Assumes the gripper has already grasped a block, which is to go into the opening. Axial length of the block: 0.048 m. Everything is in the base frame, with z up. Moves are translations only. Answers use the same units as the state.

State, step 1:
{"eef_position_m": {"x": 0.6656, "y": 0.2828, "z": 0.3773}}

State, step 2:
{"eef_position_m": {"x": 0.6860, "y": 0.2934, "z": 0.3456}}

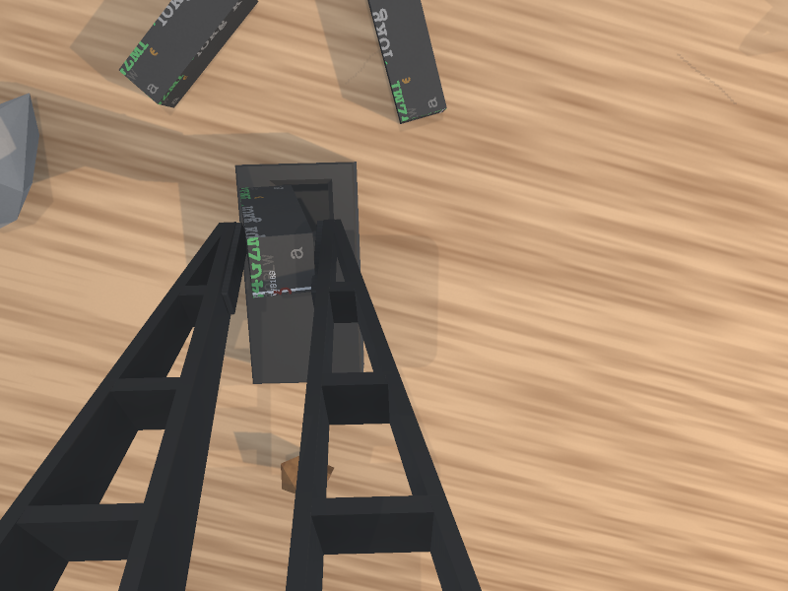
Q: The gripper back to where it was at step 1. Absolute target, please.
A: {"x": 0.6656, "y": 0.2828, "z": 0.3773}
